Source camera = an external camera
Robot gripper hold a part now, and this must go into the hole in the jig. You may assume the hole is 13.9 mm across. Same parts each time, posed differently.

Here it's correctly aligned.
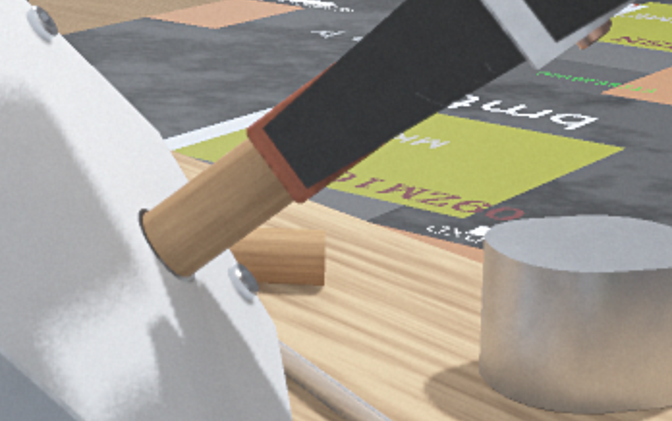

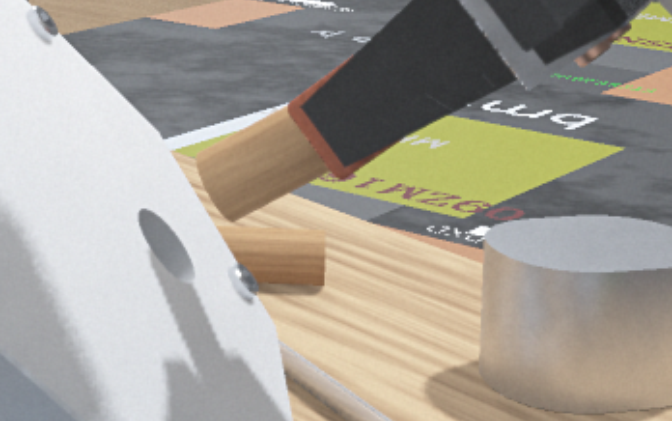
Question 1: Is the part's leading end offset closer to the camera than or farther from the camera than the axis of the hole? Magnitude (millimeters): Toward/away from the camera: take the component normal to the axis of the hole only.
0.0 mm
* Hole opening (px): (166, 245)
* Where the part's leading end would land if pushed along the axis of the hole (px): (156, 231)
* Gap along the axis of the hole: 12.2 mm

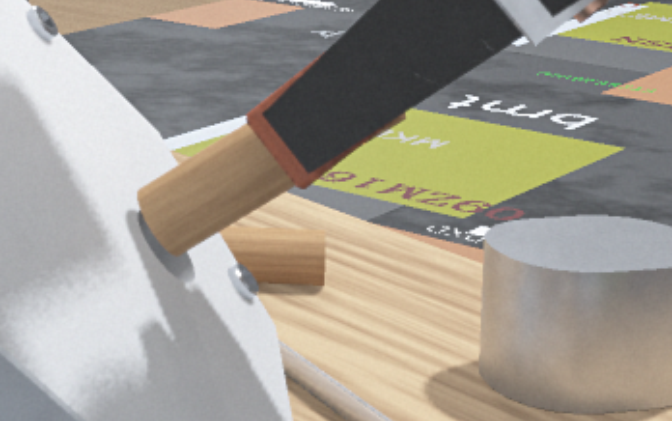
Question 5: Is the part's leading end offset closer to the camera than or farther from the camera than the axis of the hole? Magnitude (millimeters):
Closer, 3.8 mm
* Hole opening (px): (166, 245)
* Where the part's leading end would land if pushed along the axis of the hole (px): (146, 231)
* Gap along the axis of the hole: 2.5 mm

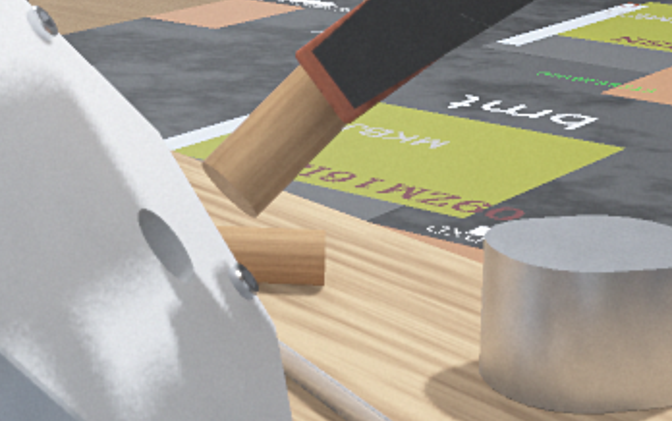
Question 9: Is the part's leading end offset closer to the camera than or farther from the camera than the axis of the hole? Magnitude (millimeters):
Farther, 2.6 mm
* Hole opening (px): (166, 245)
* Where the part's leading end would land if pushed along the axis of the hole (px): (166, 235)
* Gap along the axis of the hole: 12.8 mm

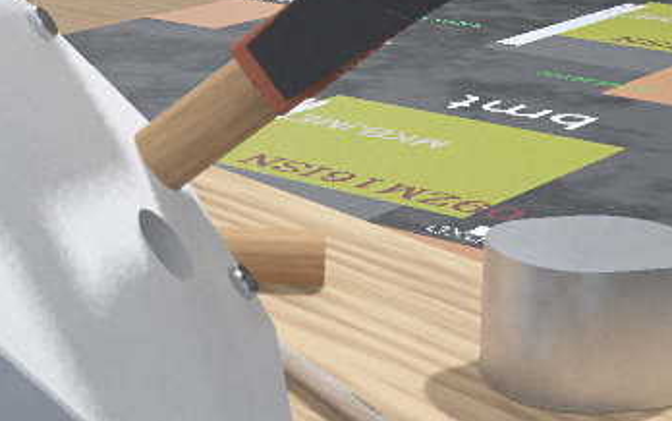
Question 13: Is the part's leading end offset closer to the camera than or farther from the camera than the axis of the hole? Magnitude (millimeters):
Farther, 20.7 mm
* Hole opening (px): (166, 245)
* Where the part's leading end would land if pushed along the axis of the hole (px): (156, 161)
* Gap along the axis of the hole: 0.2 mm

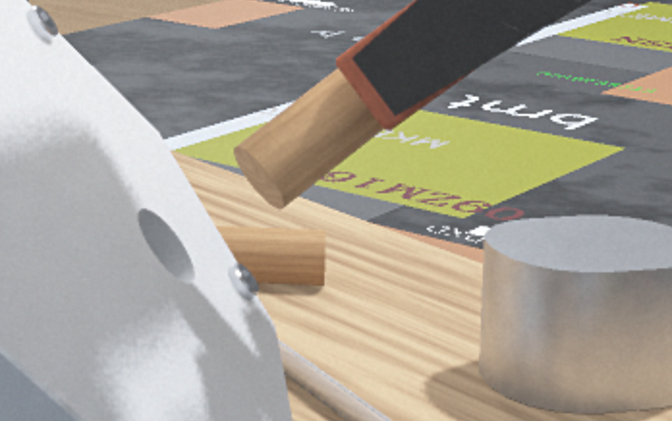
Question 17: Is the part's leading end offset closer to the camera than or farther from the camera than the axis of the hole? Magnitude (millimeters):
Farther, 1.9 mm
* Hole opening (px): (166, 245)
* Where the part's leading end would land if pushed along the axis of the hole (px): (169, 242)
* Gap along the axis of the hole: 18.0 mm

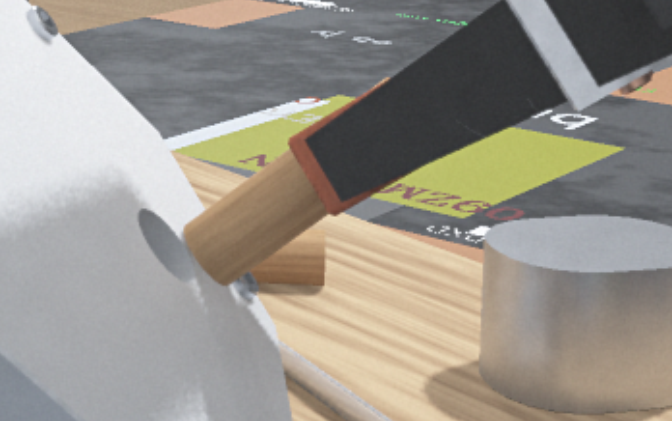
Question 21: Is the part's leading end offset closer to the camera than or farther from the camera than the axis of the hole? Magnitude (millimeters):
Farther, 11.0 mm
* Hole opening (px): (166, 245)
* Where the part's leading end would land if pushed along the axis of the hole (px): (203, 257)
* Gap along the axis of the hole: 0.9 mm

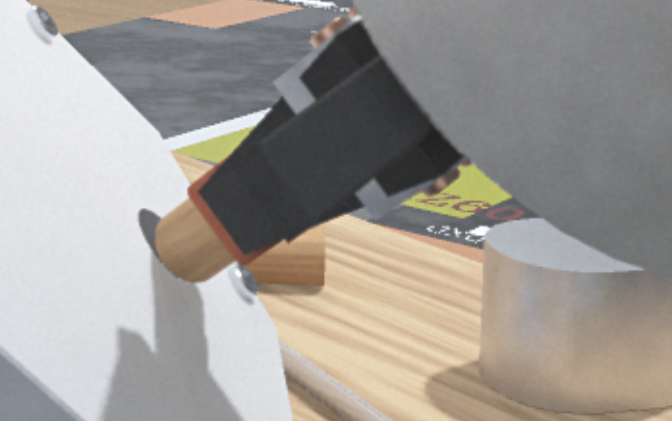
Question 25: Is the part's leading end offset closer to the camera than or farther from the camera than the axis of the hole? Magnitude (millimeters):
Closer, 1.4 mm
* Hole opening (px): (166, 245)
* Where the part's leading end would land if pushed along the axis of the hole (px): (172, 258)
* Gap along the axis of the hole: 3.3 mm
